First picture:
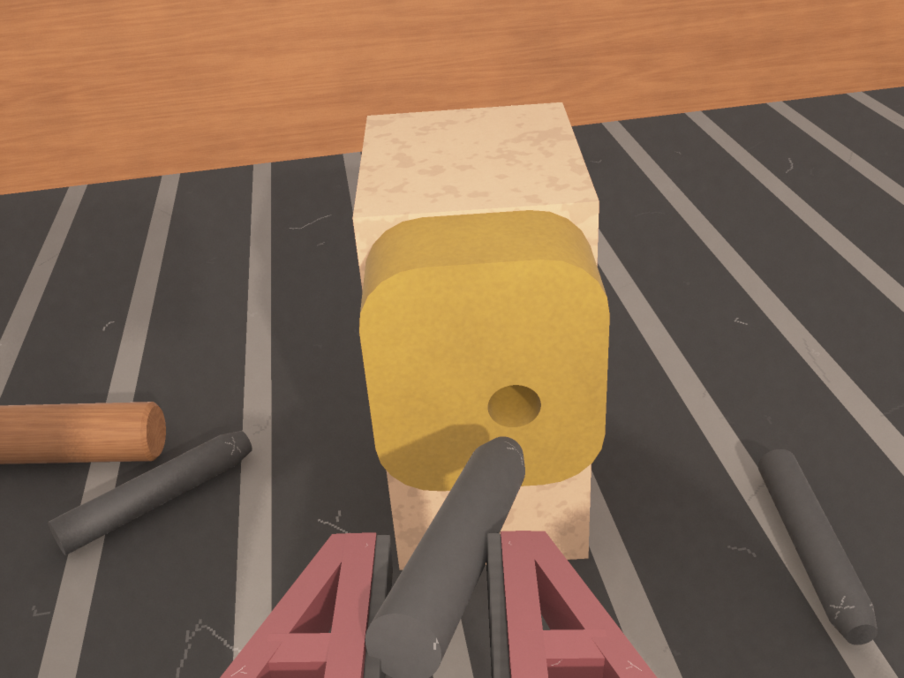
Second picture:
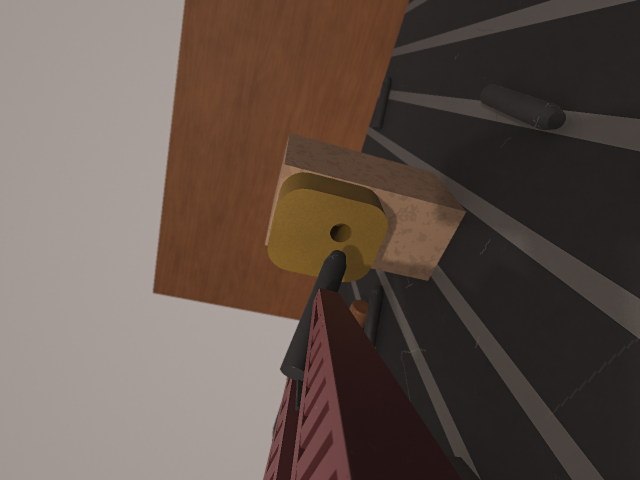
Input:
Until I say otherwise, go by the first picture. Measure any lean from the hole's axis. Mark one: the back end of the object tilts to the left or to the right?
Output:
left

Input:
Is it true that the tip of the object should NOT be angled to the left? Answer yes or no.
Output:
no

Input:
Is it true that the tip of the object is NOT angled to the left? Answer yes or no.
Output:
yes

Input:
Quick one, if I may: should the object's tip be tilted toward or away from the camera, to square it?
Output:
Toward

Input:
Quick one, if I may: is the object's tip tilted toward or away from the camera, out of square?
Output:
Away

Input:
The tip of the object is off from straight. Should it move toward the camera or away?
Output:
toward

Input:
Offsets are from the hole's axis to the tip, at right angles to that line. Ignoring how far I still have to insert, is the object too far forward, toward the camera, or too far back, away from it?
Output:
It's too far forward.

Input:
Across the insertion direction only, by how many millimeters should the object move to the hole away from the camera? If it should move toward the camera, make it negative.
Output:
+1.2 mm

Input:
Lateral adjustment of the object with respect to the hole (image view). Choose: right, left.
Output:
Right

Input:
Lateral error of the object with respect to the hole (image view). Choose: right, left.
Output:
Left
